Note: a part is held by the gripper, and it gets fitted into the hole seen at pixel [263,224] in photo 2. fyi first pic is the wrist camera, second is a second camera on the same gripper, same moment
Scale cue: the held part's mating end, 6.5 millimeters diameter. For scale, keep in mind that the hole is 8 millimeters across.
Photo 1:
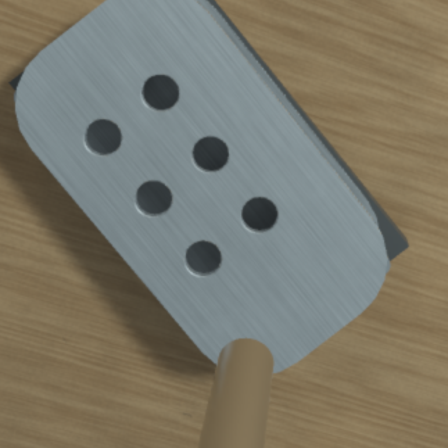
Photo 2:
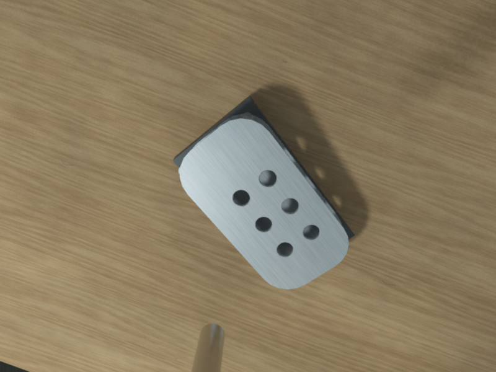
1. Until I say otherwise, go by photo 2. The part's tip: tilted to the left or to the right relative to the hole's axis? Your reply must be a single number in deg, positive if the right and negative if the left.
-2

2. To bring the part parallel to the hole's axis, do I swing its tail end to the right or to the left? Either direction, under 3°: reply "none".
none

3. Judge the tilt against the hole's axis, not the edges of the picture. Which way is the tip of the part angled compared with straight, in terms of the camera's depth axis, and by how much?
Away from the camera, 8°

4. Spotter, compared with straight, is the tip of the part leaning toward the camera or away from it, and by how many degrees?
Away from the camera, 8°

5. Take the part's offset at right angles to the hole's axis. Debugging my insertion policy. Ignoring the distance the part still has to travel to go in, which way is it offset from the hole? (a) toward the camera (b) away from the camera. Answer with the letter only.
a

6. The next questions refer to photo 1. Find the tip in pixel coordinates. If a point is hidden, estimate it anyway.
[245, 362]

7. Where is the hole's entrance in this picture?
[210, 154]

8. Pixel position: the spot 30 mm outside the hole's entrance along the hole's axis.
[190, 195]

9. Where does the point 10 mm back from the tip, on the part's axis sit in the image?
[235, 425]

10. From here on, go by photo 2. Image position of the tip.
[212, 334]

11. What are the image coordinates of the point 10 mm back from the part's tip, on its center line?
[207, 362]

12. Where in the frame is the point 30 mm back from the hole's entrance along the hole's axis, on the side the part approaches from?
[263, 258]

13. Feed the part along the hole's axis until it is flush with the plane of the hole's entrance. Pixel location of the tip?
[236, 213]

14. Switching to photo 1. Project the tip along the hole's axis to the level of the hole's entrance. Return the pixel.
[269, 180]

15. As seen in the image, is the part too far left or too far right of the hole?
Too far right

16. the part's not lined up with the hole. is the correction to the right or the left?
to the left
